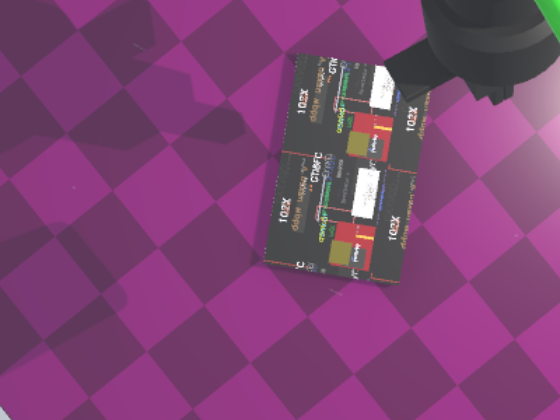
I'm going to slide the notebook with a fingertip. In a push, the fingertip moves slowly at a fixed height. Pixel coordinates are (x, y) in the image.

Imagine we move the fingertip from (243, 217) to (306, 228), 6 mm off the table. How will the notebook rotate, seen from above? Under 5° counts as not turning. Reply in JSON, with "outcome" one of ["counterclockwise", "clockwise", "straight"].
{"outcome": "counterclockwise"}
